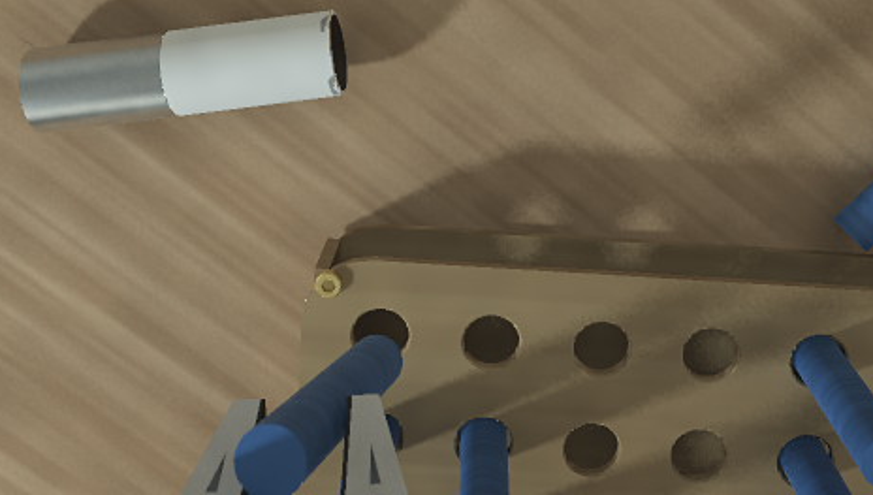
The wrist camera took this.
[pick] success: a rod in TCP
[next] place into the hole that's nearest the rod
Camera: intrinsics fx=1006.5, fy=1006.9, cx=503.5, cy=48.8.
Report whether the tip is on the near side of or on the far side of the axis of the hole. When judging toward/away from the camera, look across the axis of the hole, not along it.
Near side
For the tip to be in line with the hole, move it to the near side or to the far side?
Far side
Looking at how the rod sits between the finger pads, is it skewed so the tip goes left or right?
Right
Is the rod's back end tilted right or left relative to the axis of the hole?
Left
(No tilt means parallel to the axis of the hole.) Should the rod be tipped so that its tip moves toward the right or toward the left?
Its tip should move toward the left.
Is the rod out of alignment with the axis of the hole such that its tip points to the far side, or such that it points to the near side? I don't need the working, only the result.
Far side
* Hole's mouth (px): (380, 336)
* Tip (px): (376, 361)
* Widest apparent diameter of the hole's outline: 56 px
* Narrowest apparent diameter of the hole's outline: 52 px
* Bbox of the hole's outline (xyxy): [352, 309, 408, 362]
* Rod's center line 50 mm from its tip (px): (288, 444)
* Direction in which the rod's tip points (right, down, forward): [0.12, 0.07, 0.99]
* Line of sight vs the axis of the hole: 26°
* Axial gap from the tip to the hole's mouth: 20.5 mm
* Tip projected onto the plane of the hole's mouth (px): (386, 314)
